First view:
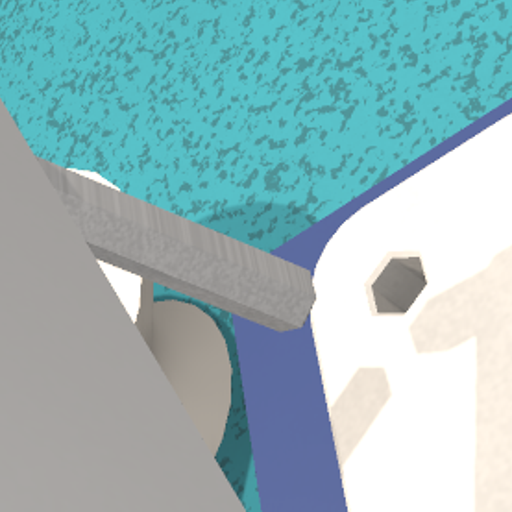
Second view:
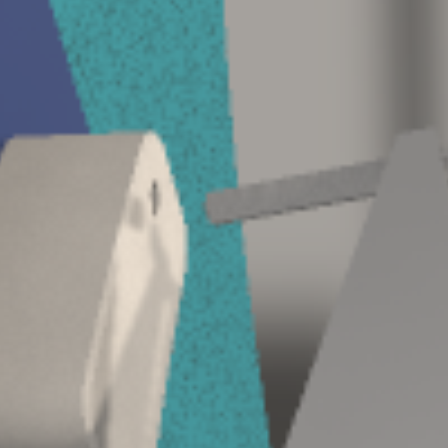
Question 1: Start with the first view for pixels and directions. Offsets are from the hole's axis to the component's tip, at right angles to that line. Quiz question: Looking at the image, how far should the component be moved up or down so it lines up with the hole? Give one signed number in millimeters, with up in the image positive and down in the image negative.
+6 mm
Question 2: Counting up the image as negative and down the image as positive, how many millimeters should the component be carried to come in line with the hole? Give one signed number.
-6 mm
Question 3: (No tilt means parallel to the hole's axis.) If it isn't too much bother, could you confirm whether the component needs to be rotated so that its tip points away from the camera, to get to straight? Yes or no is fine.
Yes
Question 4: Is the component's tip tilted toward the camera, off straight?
Yes.
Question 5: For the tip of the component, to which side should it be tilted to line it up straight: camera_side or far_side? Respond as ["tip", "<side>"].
["tip", "far_side"]
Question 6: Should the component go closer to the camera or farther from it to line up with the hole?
Farther
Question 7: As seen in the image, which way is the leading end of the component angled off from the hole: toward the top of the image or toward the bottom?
top
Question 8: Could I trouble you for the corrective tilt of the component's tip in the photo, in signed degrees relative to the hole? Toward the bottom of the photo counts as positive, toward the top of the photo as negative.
+10.2°
